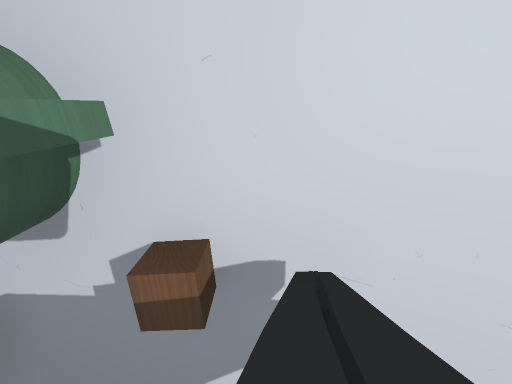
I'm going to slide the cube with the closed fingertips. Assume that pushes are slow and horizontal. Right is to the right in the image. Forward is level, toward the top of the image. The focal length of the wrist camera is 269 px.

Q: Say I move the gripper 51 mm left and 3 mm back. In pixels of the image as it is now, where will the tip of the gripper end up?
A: (193, 288)

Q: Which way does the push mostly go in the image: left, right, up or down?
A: left

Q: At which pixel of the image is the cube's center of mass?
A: (177, 282)

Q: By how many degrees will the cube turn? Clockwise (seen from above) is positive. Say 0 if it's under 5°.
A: 0
